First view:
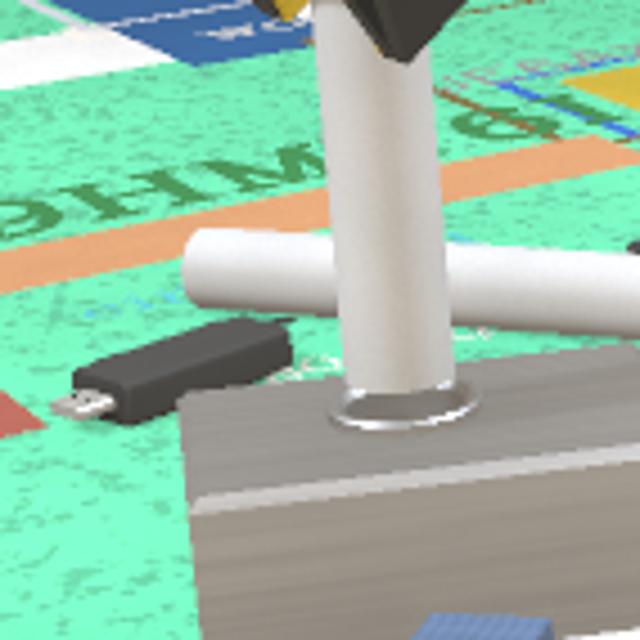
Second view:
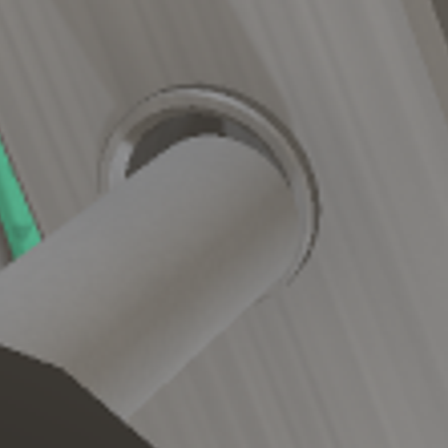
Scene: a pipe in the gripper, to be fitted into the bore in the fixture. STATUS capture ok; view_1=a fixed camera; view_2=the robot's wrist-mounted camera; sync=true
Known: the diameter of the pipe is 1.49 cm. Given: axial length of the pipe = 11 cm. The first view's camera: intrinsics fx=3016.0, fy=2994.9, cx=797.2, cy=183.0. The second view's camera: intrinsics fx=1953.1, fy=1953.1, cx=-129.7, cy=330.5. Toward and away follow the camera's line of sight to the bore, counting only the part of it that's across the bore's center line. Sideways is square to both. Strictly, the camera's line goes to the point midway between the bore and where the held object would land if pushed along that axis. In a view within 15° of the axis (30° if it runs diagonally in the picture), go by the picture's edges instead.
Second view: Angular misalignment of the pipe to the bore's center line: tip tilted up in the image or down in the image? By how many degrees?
0.0°
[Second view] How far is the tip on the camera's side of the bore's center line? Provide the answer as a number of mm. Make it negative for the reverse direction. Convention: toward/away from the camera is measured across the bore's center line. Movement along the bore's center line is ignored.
4
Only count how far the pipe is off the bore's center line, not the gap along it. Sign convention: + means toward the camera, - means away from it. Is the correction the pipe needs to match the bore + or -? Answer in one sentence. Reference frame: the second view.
The correction is -.
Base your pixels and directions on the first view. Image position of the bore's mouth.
(404, 398)
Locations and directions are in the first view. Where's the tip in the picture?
(400, 375)
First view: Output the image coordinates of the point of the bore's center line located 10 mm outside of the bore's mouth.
(398, 329)
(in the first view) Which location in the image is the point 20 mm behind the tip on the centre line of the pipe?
(388, 235)
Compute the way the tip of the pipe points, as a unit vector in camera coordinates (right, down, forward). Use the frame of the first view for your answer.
[0.04, 0.96, 0.27]
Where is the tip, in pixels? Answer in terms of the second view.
(219, 216)
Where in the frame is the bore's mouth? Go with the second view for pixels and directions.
(199, 203)
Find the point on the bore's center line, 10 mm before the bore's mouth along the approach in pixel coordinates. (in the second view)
(150, 242)
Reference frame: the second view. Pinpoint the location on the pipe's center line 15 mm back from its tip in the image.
(141, 280)
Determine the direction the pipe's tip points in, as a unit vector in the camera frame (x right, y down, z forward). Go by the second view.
[0.55, -0.39, 0.74]
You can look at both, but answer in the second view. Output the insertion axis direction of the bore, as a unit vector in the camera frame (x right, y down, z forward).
[0.55, -0.39, 0.74]
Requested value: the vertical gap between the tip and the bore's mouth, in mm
5
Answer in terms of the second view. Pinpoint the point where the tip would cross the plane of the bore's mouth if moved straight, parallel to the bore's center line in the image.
(241, 198)
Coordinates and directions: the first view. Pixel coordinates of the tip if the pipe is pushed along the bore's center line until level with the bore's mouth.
(403, 408)
